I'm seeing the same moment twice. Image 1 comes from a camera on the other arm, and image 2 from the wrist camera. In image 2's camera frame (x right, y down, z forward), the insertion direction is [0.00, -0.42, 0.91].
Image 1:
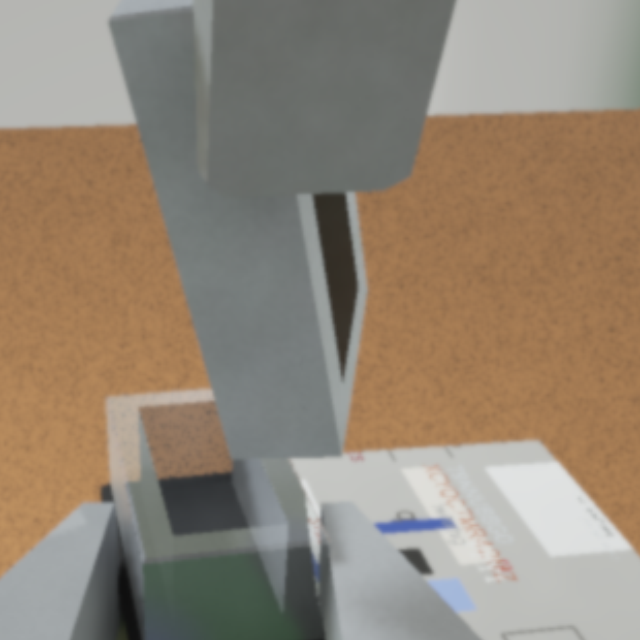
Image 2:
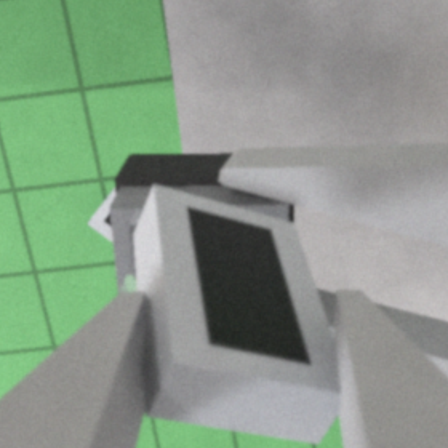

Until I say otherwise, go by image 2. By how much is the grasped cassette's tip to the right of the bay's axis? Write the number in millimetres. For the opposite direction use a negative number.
1.7
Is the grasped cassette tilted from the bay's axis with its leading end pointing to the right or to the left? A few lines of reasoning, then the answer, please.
Leading end at (214, 228)
30 mm back along its center line: (235, 330)
If it were straight, that would be at (203, 293)
The difference has a component of 39.6 px to the right
At about 6.1 px/mm, that's 39.6 / 6.1 = 6.5 mm
Its back end leans asin(6.5 / 30) = 13° that way, so its leading end points to the left
So: left
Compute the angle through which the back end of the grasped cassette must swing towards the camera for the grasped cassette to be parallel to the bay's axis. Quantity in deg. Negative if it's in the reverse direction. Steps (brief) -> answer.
Leading end at (214, 228)
30 mm back along its center line: (235, 330)
If it were straight, that would be at (203, 293)
The difference has a component of 34.8 px further from the camera
At about 5.45 px/mm, that's 34.8 / 5.45 = 6.4 mm
Its back end leans asin(6.4 / 30) = 12° that way, so its leading end points nearer to the camera
So: 12
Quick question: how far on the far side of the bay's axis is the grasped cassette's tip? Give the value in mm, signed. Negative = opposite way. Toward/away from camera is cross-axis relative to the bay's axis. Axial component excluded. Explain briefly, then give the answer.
Image 2: leading end at (214, 228), bay at (201, 252)
Image 1: leading end at (304, 370), bay at (206, 460)
Let g be the gap along the axis, d the offset away from image 2's camera, and s the offset to the right in image 2
s ≈ 1.7 mm
In image 2 it looks -5.2 mm out along the axis: 0.39 g + 0.92 d - 0.01 s = -5.2
In image 1 it looks 10.5 mm out along the axis: 0.85 g + 0.02 d - 0.52 s = 10.5
Solving: g = 13.7 mm, d = -11.4 mm
So: -11.4
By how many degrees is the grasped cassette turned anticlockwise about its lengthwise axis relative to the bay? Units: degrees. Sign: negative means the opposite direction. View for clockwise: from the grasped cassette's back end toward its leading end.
-23
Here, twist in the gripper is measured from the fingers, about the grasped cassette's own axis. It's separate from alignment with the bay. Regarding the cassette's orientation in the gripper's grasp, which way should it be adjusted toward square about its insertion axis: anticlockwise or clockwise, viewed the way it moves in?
Anticlockwise
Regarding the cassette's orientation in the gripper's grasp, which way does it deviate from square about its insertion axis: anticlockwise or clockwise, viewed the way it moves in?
Clockwise
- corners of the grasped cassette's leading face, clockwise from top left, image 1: (272, 296), (367, 291), (342, 459), (231, 460)
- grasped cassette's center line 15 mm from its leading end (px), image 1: (283, 260)
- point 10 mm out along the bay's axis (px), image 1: (206, 388)
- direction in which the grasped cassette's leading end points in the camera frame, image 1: [0.19, 0.68, 0.71]
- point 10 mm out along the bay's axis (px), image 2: (197, 271)
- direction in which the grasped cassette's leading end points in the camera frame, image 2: [-0.17, -0.63, 0.76]
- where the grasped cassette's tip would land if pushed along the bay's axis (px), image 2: (218, 205)
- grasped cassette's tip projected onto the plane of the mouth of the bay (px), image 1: (298, 469)
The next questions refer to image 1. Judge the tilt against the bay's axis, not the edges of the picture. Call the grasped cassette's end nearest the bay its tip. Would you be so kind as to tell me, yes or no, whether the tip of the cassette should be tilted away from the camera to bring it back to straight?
No
